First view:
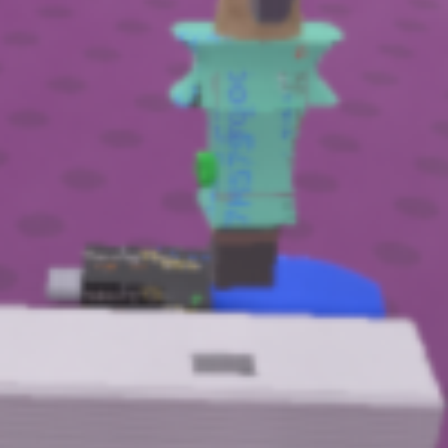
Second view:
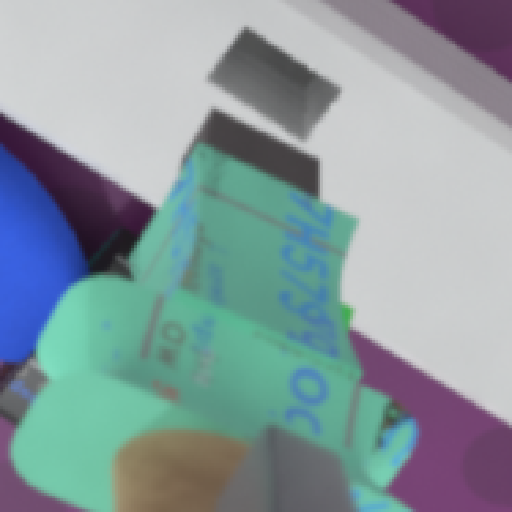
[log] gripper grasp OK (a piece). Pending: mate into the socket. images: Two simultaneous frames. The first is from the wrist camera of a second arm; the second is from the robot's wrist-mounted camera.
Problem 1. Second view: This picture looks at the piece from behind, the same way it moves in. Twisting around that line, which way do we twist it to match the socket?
Clockwise.

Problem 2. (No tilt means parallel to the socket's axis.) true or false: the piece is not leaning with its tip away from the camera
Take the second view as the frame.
true
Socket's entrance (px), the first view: (223, 363)
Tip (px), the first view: (240, 281)
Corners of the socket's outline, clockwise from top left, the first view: (190, 352), (253, 354), (257, 375), (193, 373)
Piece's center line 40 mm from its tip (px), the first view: (256, 55)
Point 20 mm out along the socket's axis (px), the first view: (236, 264)
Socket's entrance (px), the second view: (274, 85)
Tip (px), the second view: (251, 157)
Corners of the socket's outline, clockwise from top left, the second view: (244, 26), (343, 90), (303, 142), (205, 79)
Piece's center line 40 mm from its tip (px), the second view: (224, 457)
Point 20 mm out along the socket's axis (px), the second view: (267, 178)
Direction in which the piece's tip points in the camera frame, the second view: [0.01, -0.49, 0.87]
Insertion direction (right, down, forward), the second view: [0.00, -0.43, 0.90]
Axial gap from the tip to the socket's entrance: 16 mm
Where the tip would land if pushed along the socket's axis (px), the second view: (258, 84)
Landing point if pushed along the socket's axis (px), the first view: (230, 361)

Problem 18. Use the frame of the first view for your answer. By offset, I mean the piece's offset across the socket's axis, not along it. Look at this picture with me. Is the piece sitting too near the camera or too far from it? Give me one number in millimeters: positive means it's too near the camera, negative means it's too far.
-1 mm

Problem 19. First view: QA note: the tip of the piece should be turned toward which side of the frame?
Left

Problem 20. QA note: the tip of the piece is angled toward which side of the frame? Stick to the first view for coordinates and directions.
Right

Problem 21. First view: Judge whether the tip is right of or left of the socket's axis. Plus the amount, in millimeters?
Right, 1 mm

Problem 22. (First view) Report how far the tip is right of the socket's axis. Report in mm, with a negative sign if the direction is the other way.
1
